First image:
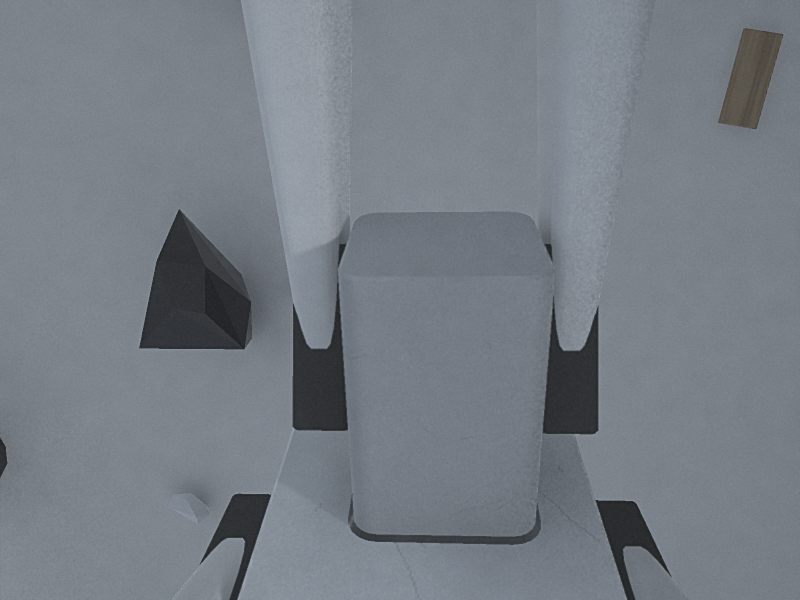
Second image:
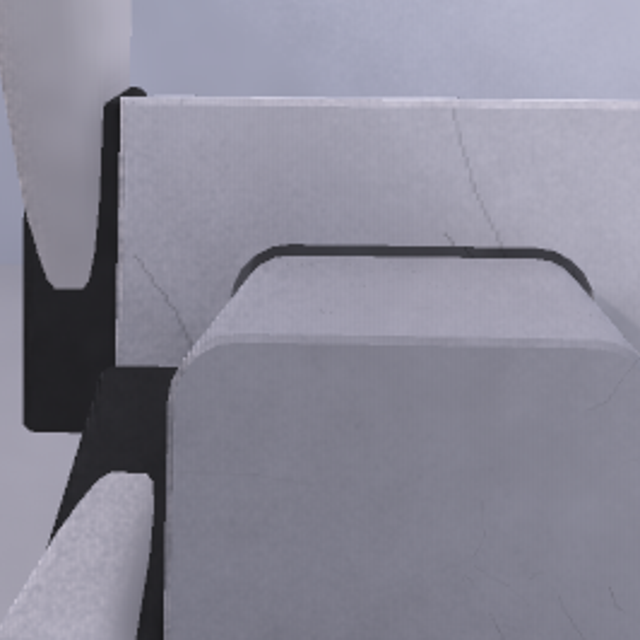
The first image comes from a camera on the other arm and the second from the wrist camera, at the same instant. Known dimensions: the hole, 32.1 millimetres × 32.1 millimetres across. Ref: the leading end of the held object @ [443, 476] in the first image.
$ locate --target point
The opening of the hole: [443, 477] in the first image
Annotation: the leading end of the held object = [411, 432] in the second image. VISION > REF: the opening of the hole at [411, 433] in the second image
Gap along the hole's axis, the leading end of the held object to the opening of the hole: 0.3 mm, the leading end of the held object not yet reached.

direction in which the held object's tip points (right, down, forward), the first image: [0.02, 0.91, 0.41]
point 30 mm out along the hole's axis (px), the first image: [444, 329]
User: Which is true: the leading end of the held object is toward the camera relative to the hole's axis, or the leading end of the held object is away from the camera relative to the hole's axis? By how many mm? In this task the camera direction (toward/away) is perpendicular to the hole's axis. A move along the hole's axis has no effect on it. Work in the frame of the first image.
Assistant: toward, 0.1 mm
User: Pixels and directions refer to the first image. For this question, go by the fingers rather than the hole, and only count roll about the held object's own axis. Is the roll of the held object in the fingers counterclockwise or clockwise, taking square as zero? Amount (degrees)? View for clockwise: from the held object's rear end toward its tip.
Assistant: 0.0 deg
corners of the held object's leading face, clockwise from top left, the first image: [369, 428], [515, 429], [535, 537], [354, 534]
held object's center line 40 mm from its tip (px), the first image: [444, 271]
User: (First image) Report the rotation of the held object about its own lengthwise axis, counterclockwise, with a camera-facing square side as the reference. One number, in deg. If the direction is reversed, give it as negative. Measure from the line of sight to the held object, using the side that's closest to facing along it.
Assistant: 0.9
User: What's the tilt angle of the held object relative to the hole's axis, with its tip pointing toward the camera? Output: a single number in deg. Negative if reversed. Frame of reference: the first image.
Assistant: 0.2
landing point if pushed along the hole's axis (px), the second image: [411, 431]
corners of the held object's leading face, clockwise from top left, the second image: [247, 259], [578, 264], [581, 611], [242, 602]
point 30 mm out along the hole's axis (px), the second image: [410, 526]
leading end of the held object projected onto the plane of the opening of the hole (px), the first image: [443, 477]
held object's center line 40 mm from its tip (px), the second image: [414, 570]
